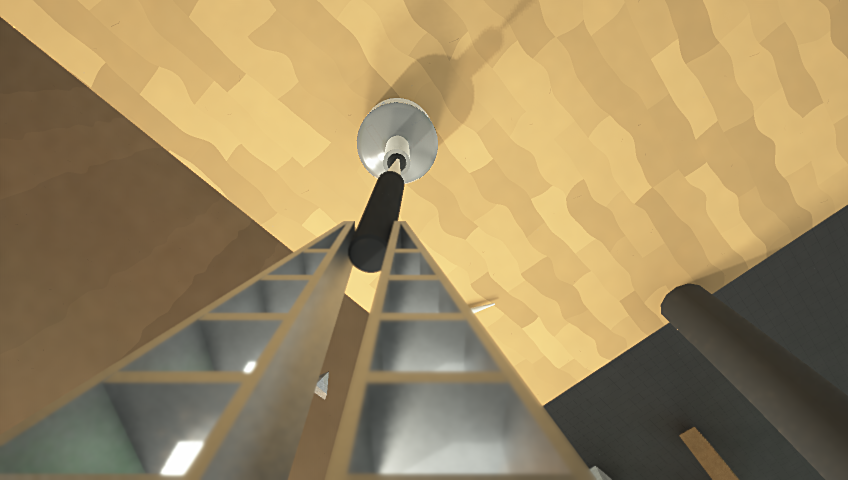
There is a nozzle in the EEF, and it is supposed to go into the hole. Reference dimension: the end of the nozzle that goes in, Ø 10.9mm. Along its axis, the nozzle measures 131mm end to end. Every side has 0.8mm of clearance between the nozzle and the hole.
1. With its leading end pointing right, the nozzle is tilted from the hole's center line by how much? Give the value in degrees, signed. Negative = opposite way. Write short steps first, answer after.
Leading end at (397, 160)
50 mm back along its center line: (391, 182)
If it were straight, that would be at (396, 181)
The difference has a component of 5.8 px left
At about 1.94 px/mm, that's 5.8 / 1.94 = 3.0 mm
Its back end leans asin(3.0 / 50) = 3° that way, so its leading end points right
=> 3
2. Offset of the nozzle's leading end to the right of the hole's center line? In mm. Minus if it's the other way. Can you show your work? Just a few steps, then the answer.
Leading end at (397, 160), hole at (396, 162)
Gap along the axis ≈ 4.5 mm
Pushed straight in, it lands at (397, 158)
Its miss has a component of 1.4 px right
Scale that way ≈ 1.54 px/mm
Offset = 1.4 / 1.54 = 0.9 mm
=> 0.9
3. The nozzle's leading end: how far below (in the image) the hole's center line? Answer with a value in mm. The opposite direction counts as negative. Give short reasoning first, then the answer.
Leading end at (397, 160), hole at (396, 162)
Gap along the axis ≈ 4.5 mm
Pushed straight in, it lands at (397, 158)
Its miss has a component of 4.0 px toward the top of the picture
Scale that way ≈ 1.53 px/mm
Offset = 4.0 / 1.53 = 2.6 mm
=> -2.6
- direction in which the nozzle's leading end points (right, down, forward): [0.00, -0.42, 0.91]
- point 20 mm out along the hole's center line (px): (396, 170)
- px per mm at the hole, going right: 1.5
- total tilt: 3°
